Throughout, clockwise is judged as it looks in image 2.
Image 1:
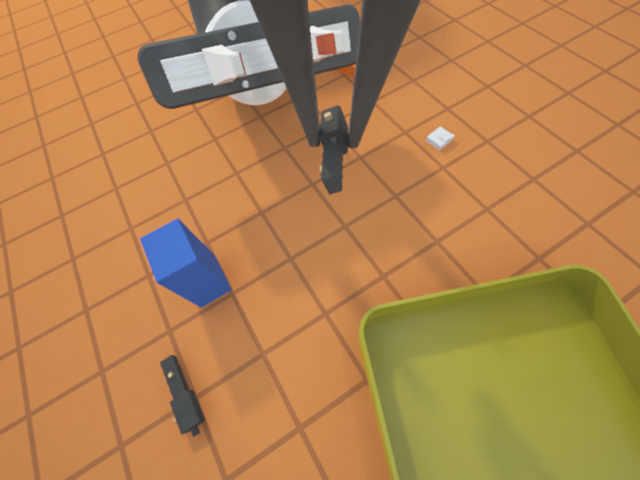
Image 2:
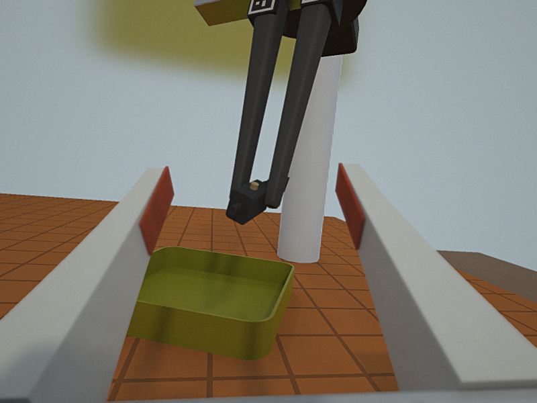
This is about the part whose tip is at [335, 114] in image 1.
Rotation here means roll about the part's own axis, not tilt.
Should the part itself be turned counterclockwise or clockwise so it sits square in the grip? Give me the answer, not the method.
counterclockwise
